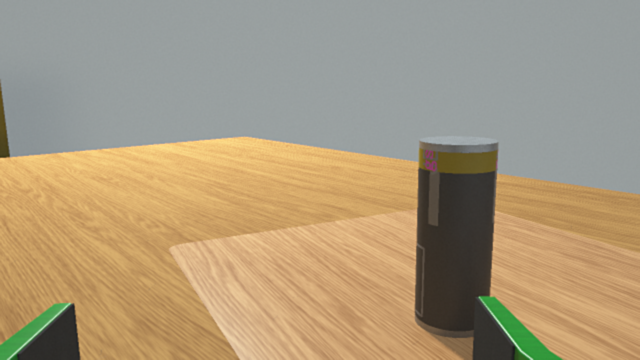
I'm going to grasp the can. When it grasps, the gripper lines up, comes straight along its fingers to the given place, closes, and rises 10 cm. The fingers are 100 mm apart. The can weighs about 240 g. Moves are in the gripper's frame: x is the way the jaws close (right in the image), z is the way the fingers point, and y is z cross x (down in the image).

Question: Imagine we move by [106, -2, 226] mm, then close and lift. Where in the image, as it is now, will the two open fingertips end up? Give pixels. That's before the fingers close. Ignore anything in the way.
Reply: [380, 170] and [525, 168]

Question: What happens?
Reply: It's held firmly, and lifts cleanly.

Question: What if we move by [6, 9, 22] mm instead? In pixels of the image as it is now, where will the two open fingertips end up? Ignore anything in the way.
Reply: [134, 330] and [469, 325]
